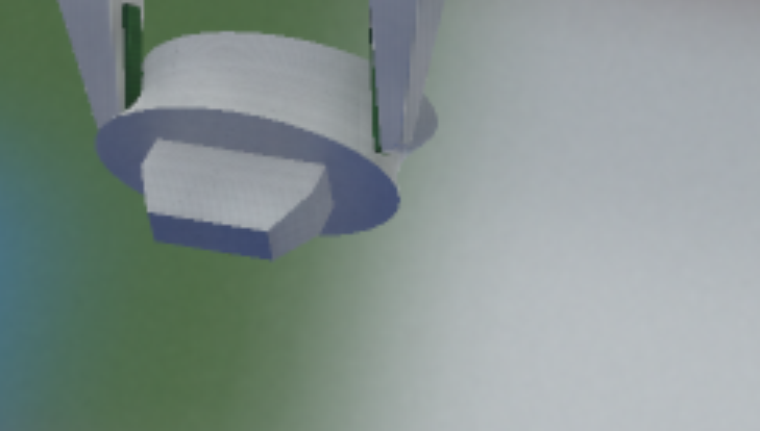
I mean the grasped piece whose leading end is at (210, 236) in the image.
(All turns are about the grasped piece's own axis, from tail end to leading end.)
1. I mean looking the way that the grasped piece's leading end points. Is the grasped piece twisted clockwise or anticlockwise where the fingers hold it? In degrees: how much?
16° anticlockwise
